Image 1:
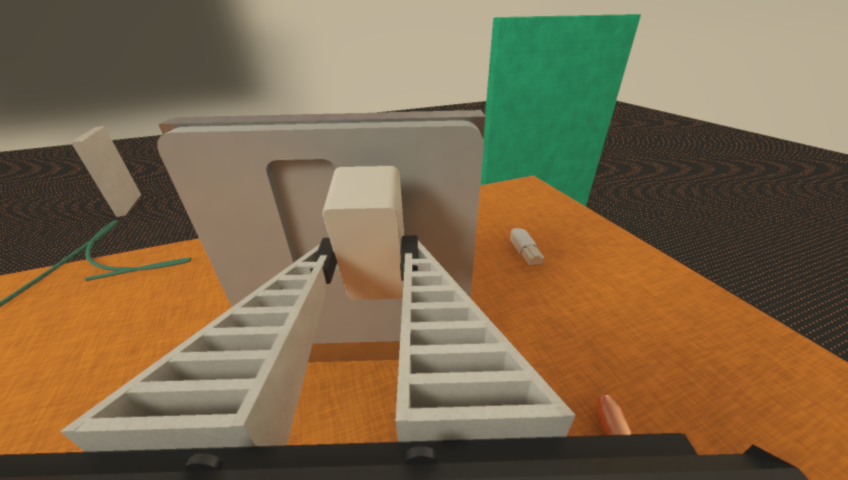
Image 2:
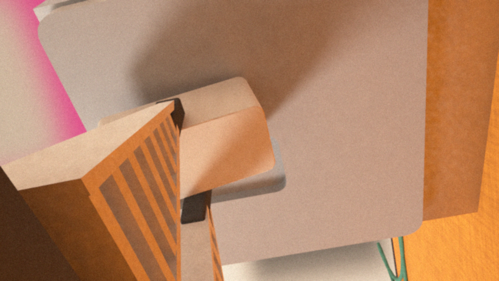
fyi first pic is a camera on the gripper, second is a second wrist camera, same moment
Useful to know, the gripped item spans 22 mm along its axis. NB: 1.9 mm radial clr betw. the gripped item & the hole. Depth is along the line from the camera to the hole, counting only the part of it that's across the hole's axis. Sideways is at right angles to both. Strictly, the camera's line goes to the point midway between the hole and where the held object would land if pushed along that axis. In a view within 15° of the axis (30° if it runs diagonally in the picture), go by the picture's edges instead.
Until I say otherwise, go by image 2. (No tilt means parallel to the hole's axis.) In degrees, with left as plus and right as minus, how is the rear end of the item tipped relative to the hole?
-11°

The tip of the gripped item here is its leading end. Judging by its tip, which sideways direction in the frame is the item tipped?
Left

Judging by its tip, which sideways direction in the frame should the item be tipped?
Right

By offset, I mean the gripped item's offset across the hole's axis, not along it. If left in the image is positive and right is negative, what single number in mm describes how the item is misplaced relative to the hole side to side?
+13 mm

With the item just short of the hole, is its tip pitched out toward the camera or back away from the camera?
Back away from the camera

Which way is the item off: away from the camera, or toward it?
toward
